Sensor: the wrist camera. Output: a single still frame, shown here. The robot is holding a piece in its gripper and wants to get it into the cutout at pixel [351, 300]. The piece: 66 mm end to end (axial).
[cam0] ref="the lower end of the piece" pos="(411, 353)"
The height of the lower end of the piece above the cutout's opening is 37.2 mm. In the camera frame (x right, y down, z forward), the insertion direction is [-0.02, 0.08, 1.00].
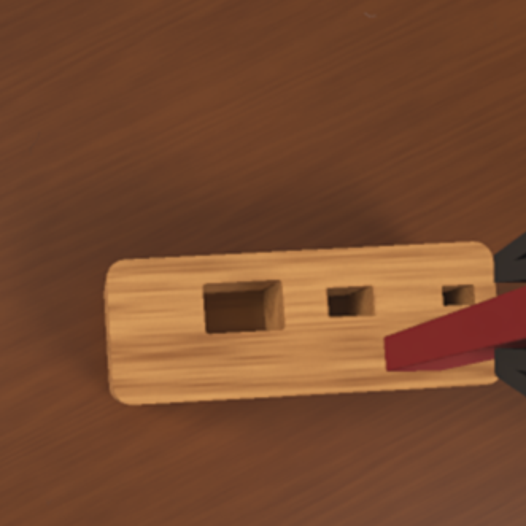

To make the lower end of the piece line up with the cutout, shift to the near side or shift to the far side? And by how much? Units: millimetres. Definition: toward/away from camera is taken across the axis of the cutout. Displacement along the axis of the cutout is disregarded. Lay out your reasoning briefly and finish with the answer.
Tip at (411, 353), cutout at (351, 300)
Gap along the axis ≈ 37.2 mm
Pushed straight in, it lands at (352, 361)
Its miss has a component of 14.0 px to the near side
Scale that way ≈ 3.62 px/mm
Offset = 14.0 / 3.62 = 3.9 mm
Final answer: 3.9 mm to the far side
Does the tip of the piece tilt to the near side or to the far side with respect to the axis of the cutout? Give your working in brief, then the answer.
If it were straight, the piece would be seen about 24° from end-on
It's seen about 25° from end-on
Its back end leans 25 - 24 = 1° to the far side, so its tip points to the near side
Final answer: near side
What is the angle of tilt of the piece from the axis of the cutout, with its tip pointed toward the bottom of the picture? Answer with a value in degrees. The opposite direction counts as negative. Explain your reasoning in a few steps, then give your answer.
Tip at (411, 353)
30 mm back along its center line: (484, 333)
If it were straight, that would be at (483, 345)
The difference has a component of 10.8 px toward the top of the picture
At about 5.5 px/mm, that's 10.8 / 5.5 = 2.0 mm
Its back end leans asin(2.0 / 30) = 4° that way, so its tip points toward the bottom of the picture
Final answer: 4
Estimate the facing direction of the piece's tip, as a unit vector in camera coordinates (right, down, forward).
[-0.03, 0.15, 0.99]
